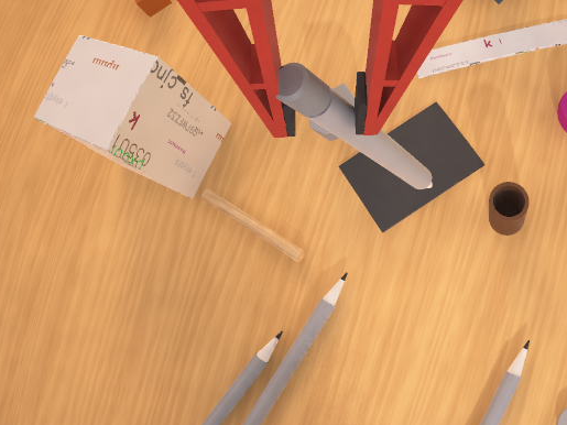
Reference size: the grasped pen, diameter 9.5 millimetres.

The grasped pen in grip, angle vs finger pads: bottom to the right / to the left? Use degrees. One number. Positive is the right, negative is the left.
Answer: 23
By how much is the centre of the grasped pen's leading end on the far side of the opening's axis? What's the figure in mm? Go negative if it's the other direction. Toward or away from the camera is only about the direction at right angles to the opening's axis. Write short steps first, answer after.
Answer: Bottom at [431, 186], opening at [509, 201]
Gap along the axis ≈ 37.8 mm
Pushed straight in, it lands at [438, 209]
Its miss has a component of 3.4 px nearer to the camera
Scale that way ≈ 1.9 px/mm
Offset = 3.4 / 1.9 = 1.8 mm
=> -1.8
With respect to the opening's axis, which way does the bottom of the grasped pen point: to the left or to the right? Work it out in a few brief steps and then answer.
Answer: Bottom at [431, 186]
50 mm back along its center line: [400, 162]
If it were straight, that would be at [418, 145]
The difference has a component of 19.3 px to the left
At about 2.75 px/mm, that's 19.3 / 2.75 = 7.0 mm
Its back end leans asin(7.0 / 50) = 8° that way, so its bottom points to the right
=> Right
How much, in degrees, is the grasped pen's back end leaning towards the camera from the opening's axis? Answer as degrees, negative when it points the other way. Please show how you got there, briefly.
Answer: Bottom at [431, 186]
50 mm back along its center line: [400, 162]
If it were straight, that would be at [418, 145]
The difference has a component of 14.9 px nearer to the camera
At about 2.57 px/mm, that's 14.9 / 2.57 = 5.8 mm
Its back end leans asin(5.8 / 50) = 7° that way, so its bottom points further from the camera
=> 7
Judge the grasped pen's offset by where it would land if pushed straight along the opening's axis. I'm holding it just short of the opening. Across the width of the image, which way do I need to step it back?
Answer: To the right.
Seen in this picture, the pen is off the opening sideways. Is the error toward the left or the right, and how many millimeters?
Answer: Toward the left, 36.2 mm
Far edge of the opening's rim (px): [507, 185]
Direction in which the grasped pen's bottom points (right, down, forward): [0.39, 0.03, 0.92]
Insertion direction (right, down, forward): [0.26, 0.15, 0.95]
